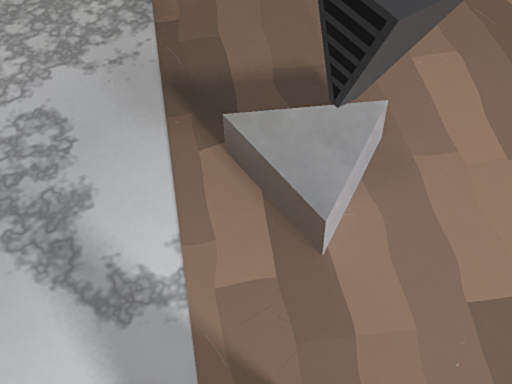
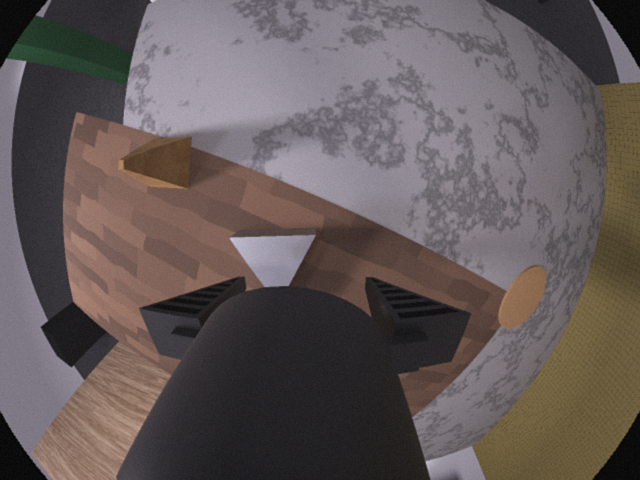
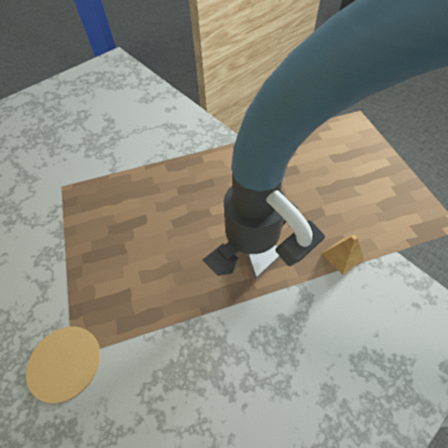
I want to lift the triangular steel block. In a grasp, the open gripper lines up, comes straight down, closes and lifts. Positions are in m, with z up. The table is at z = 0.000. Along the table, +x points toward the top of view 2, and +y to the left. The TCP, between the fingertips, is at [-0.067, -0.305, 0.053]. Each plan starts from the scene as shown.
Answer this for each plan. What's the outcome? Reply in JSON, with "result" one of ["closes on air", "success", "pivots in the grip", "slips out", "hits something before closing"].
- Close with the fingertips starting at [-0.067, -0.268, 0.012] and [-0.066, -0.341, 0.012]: {"result": "hits something before closing"}
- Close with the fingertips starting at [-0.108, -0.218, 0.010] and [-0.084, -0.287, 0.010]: {"result": "hits something before closing"}
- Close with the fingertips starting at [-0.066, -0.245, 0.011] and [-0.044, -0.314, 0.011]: {"result": "success"}
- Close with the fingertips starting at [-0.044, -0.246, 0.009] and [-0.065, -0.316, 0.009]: {"result": "success"}
